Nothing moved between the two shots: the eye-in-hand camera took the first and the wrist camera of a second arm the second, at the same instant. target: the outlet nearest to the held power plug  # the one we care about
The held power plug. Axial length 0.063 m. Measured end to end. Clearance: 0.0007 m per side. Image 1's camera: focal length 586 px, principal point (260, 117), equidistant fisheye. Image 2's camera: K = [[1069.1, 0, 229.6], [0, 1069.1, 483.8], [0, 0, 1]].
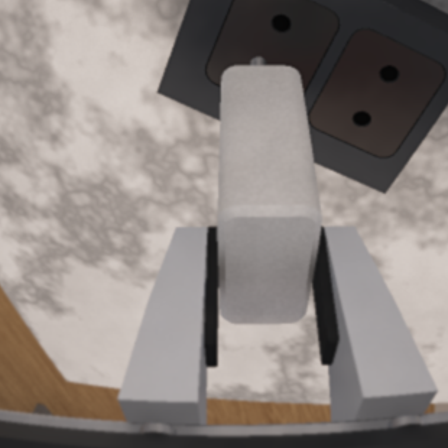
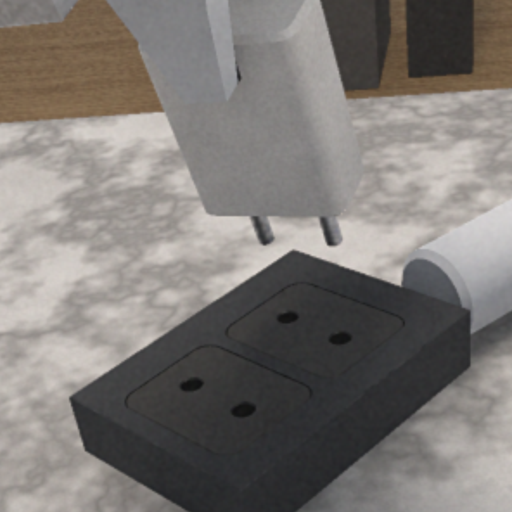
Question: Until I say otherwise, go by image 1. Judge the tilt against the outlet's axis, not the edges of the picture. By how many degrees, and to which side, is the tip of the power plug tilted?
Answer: 14° to the left
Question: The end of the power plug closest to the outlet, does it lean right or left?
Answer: It leans left.
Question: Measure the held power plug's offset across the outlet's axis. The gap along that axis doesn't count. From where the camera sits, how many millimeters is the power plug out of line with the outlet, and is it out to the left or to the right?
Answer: 1.3 mm, to the right
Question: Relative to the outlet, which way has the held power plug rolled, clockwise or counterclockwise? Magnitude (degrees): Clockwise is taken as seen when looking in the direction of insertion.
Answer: counterclockwise, 20 deg
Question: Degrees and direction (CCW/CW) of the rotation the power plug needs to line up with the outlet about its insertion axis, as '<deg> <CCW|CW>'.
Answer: 20 CW
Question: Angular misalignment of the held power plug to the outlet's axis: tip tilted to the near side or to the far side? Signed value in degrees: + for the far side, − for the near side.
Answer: -1
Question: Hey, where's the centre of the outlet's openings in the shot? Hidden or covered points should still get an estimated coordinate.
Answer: (269, 48)
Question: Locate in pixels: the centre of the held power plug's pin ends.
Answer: (257, 91)
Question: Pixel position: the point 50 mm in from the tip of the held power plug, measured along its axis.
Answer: (264, 229)
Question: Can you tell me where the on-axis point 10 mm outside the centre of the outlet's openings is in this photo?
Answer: (263, 62)
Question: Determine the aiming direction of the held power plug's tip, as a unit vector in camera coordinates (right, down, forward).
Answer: [-0.03, -0.61, 0.79]
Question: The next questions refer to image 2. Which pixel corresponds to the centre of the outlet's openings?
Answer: (313, 327)
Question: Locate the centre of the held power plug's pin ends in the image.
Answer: (300, 241)
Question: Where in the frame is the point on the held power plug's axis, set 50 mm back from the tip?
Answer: (242, 67)
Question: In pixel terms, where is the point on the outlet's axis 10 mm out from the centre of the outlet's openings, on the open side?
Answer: (310, 295)
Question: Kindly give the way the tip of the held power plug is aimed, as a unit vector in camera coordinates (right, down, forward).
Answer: [0.31, 0.60, 0.74]
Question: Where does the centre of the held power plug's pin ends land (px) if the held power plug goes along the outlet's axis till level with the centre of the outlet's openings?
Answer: (310, 329)
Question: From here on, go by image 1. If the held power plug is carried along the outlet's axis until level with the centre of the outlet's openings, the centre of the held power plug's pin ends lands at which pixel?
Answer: (273, 50)
